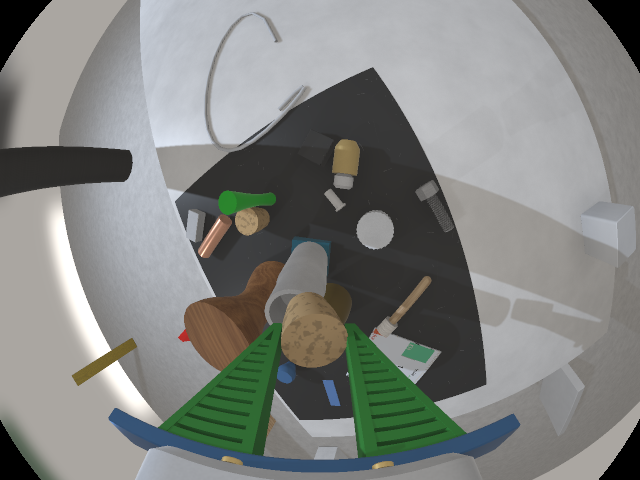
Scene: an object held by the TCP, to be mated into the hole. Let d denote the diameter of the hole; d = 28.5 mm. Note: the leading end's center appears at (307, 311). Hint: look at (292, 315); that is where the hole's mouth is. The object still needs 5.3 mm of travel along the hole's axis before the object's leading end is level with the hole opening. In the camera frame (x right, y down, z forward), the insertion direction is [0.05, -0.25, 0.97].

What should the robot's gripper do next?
Tilt the object's tail end 10 degrees left and 6 degrees farther from the camera, pivoting on its leading end. Move the object 7.9 mm left and 8.5 mm farther from the camera. Then guide it straight in.
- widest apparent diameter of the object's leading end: 42 px
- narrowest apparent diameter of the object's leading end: 36 px
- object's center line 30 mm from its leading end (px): (314, 342)
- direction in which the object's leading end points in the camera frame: [-0.15, -0.20, 0.97]
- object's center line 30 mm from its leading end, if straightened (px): (301, 345)
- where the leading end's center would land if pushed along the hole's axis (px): (308, 306)
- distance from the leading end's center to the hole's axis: 11.6 mm
